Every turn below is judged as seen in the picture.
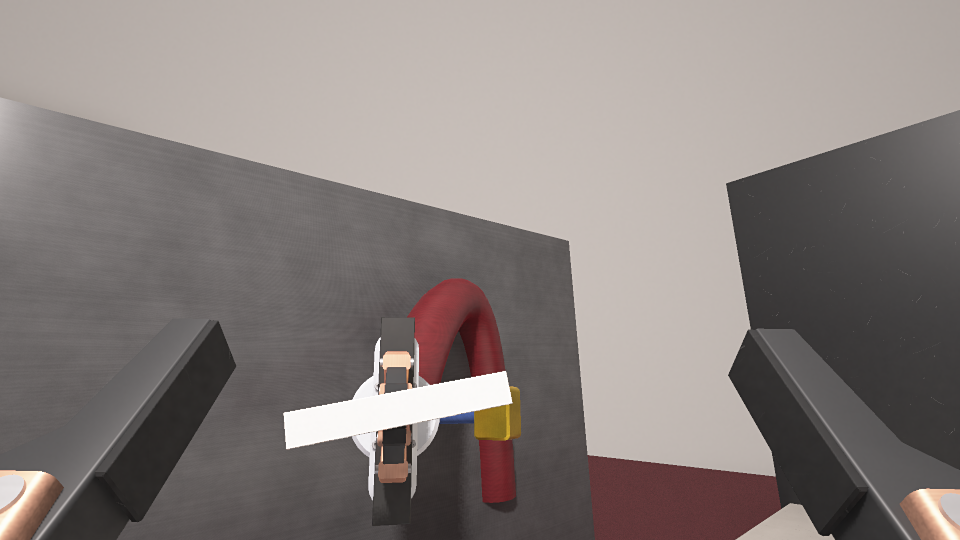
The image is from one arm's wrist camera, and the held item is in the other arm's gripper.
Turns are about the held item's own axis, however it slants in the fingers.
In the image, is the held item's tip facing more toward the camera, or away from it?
Toward
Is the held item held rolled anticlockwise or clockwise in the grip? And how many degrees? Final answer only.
Anticlockwise, 10 degrees
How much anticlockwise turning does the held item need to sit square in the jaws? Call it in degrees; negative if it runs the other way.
-10
